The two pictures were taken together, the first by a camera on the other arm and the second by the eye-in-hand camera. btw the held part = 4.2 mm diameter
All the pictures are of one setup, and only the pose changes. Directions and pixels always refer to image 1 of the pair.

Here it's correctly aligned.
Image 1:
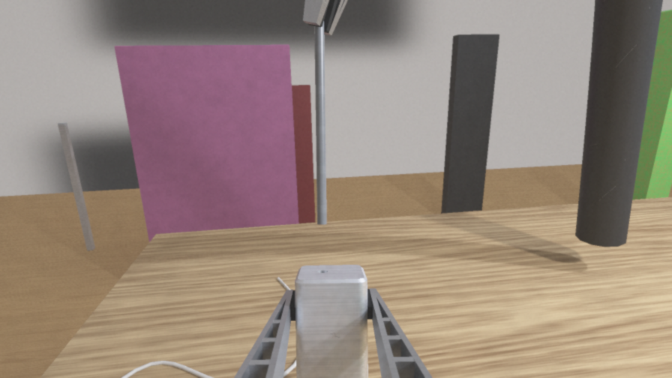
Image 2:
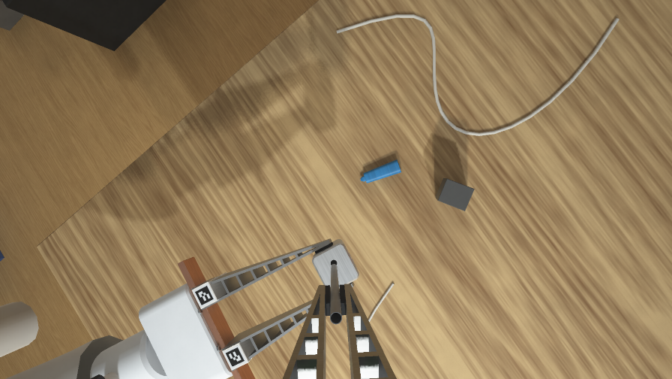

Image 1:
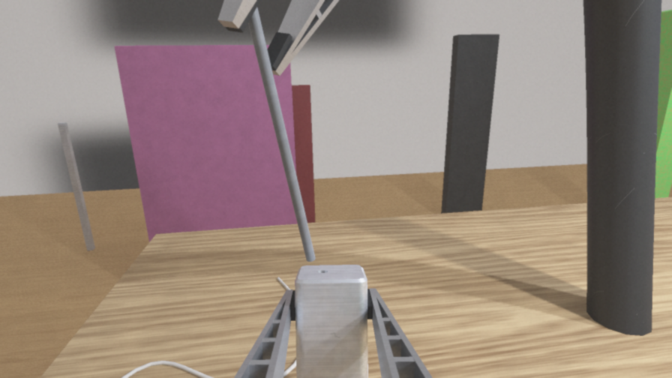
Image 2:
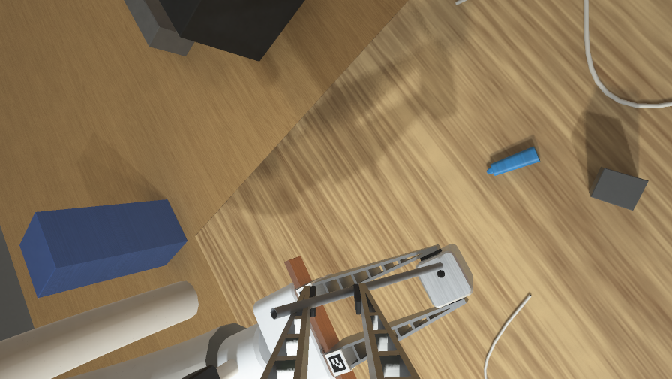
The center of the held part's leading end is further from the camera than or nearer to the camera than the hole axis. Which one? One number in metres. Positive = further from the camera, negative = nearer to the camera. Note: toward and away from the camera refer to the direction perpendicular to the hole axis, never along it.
0.0030
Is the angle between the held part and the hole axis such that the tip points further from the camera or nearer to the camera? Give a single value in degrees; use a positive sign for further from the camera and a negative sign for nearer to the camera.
22

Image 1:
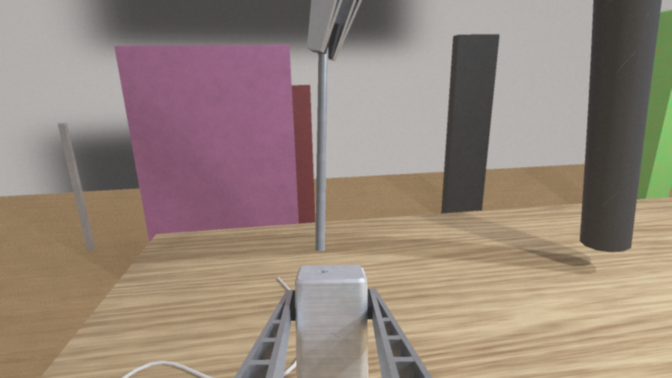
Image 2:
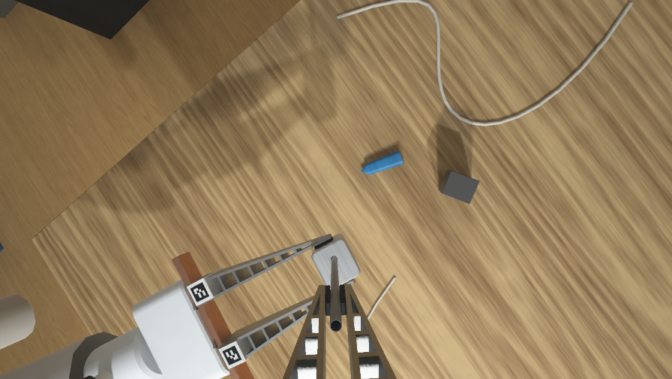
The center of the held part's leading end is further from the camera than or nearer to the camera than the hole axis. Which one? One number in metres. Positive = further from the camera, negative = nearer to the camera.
0.0007
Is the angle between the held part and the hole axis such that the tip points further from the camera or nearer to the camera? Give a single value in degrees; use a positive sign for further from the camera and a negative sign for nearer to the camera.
1

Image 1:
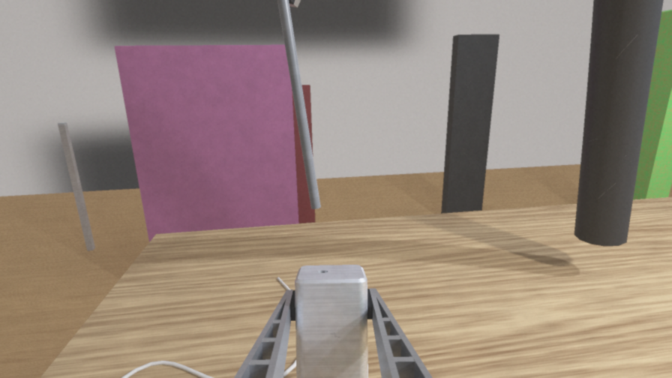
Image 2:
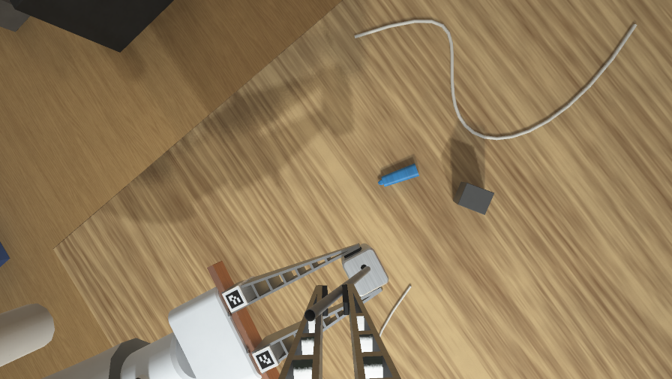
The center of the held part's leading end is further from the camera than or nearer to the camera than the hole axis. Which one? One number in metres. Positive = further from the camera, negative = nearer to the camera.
0.0014
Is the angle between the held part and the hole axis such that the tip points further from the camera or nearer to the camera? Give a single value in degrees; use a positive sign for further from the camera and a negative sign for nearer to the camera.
12

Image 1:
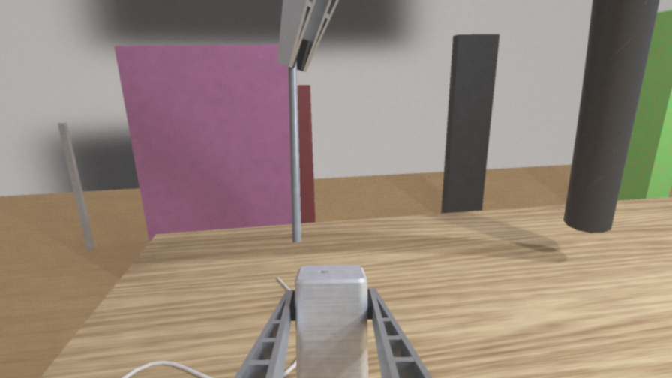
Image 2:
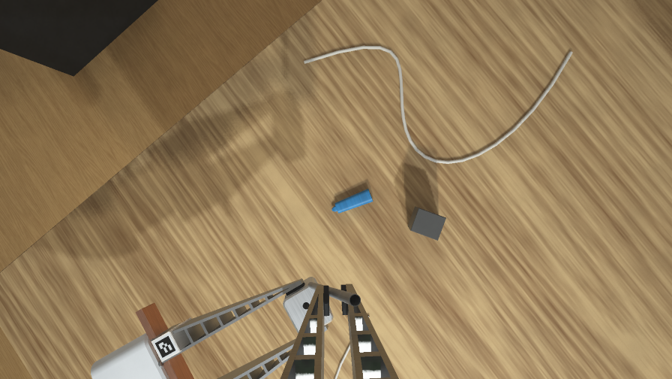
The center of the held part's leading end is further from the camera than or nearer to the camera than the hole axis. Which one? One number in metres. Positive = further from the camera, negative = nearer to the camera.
0.0112
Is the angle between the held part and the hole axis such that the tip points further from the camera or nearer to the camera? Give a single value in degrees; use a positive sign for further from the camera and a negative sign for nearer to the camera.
-7

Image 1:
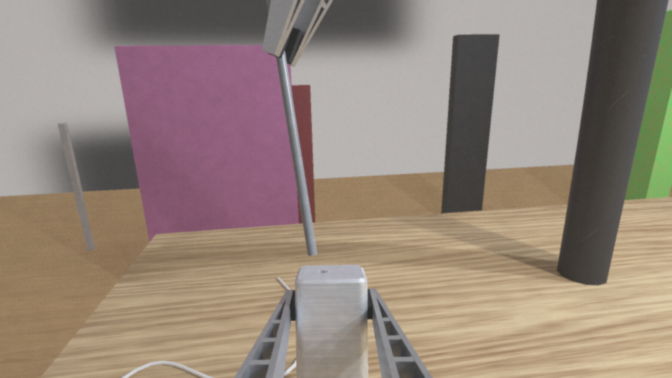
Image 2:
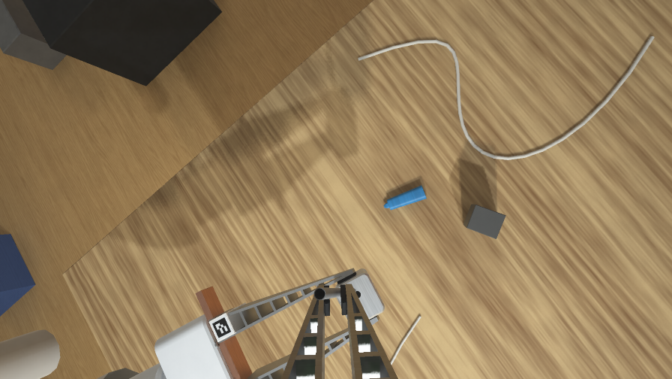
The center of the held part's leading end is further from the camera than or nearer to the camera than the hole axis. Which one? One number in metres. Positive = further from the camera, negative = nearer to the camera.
-0.0010
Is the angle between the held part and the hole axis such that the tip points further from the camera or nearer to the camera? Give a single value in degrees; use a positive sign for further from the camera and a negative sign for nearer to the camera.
1
